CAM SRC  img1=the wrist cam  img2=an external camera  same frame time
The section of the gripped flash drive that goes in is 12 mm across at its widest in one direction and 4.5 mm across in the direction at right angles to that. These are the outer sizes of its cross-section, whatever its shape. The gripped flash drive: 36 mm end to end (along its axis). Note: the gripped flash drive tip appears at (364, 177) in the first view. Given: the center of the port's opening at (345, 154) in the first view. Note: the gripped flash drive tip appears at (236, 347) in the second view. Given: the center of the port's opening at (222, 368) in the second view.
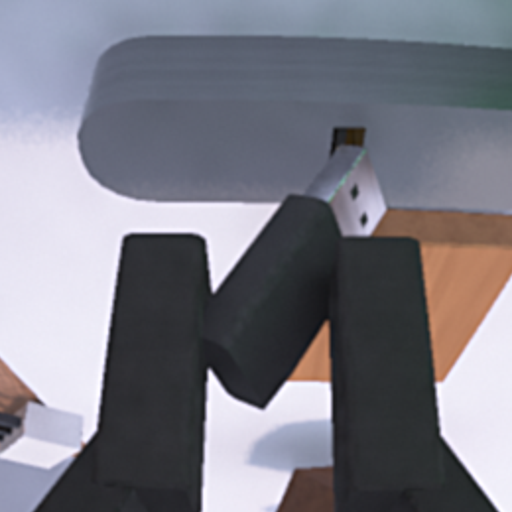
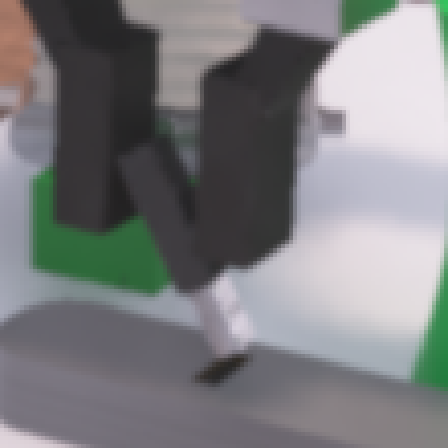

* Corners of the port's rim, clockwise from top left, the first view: (333, 126), (366, 127), (357, 180), (326, 179)
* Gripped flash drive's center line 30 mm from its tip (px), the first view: (253, 336)
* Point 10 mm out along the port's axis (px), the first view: (349, 209)
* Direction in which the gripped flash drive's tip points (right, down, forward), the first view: [0.50, -0.72, 0.48]
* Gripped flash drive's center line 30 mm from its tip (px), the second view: (158, 179)
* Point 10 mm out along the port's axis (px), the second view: (223, 312)
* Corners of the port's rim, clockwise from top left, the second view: (189, 379), (228, 350), (254, 357), (215, 386)
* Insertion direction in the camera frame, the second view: [-0.08, 0.94, 0.32]
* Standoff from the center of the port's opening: 4.3 mm
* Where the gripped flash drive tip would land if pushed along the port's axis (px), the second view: (236, 371)
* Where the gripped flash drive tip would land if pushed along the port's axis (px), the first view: (362, 154)
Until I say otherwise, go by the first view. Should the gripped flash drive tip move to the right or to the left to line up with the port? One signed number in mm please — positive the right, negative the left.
-2.5
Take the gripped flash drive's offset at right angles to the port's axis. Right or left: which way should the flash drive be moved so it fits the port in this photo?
left
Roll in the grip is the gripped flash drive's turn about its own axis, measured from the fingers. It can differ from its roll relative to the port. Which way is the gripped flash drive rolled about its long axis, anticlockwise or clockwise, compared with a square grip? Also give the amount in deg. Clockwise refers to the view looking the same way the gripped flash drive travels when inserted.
Anticlockwise, 23°
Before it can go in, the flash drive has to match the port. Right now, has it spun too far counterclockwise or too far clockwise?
counterclockwise
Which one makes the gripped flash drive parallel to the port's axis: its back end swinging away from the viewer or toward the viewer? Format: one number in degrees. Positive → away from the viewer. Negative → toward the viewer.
6
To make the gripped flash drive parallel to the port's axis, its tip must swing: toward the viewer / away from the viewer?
Toward
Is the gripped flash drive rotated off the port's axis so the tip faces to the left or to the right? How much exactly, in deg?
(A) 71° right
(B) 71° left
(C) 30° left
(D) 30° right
D
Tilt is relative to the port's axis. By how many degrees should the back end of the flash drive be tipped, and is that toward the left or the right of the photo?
30°, toward the right.
